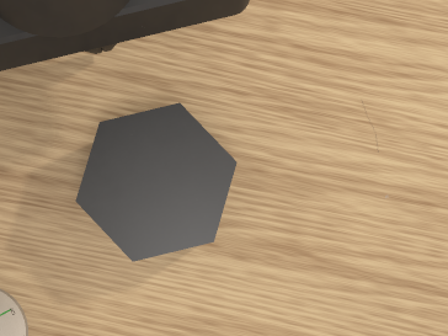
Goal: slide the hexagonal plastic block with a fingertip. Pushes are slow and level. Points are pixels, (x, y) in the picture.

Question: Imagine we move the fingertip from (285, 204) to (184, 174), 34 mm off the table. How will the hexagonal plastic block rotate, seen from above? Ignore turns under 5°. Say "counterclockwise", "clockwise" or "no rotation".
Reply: counterclockwise

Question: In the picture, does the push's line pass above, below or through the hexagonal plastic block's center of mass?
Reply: Above it

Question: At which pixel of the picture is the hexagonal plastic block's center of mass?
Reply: (158, 184)

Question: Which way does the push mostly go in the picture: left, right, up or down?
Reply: left
